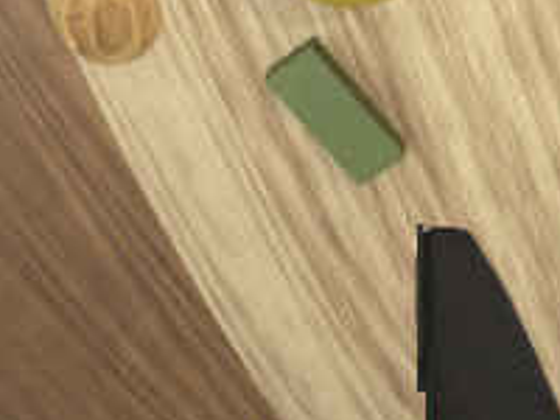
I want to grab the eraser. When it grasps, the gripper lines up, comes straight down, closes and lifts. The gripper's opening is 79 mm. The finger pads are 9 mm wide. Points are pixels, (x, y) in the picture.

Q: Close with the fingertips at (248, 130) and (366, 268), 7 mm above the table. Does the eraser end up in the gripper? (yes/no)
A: no
